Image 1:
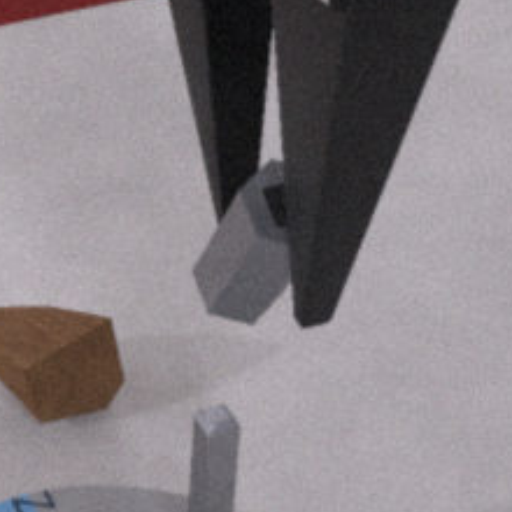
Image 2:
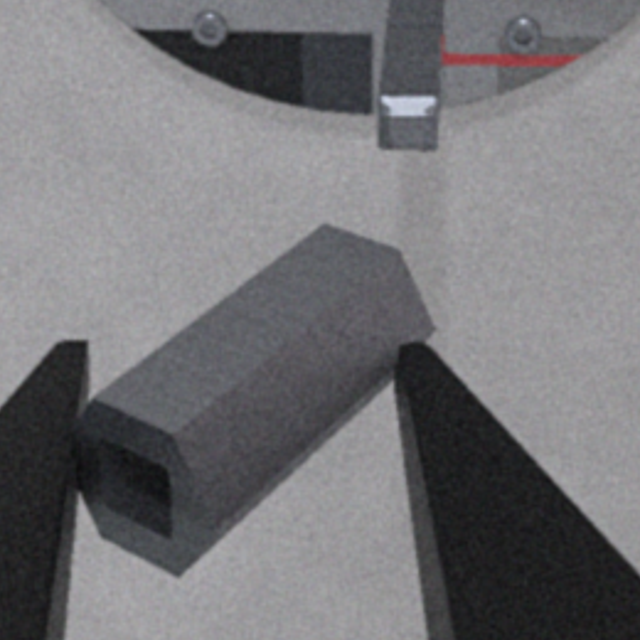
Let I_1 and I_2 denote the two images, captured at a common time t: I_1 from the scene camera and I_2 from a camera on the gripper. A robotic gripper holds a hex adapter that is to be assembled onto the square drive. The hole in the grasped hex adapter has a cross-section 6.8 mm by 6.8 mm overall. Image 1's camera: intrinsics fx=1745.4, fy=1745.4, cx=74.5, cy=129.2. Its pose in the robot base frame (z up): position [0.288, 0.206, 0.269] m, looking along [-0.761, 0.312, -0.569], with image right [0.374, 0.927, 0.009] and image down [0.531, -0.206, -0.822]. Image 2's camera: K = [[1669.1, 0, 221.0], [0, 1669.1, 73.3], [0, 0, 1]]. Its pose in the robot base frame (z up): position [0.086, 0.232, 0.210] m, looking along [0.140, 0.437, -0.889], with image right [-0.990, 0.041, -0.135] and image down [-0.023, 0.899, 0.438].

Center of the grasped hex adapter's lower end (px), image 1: (236, 283)
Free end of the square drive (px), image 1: (217, 414)
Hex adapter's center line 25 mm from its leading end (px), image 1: (277, 220)
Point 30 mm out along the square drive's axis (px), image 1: (227, 282)
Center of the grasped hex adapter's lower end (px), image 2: (362, 299)
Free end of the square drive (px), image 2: (407, 130)
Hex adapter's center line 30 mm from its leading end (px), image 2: (146, 479)
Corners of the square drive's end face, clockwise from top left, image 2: (382, 107), (432, 108), (431, 152), (382, 151)
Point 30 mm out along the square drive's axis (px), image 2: (394, 288)
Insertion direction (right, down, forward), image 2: [0.14, -0.44, 0.89]
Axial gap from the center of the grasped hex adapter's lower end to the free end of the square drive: 3.19 cm
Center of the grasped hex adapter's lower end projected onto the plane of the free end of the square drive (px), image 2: (380, 129)
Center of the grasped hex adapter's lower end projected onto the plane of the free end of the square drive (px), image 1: (224, 425)

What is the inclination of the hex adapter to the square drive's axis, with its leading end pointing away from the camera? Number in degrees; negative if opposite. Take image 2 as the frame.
-1

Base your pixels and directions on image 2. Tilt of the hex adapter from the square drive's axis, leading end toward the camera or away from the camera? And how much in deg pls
Toward, 1 deg

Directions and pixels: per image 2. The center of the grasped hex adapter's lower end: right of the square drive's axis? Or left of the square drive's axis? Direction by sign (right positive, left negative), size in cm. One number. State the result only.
-0.28

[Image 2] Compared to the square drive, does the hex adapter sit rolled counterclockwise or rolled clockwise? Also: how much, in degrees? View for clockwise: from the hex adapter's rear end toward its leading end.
Clockwise, 1 deg

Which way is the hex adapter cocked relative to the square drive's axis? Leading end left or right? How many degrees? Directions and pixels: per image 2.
Right, 29 deg

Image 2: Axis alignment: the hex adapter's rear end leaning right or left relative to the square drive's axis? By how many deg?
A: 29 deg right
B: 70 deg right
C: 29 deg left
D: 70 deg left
C
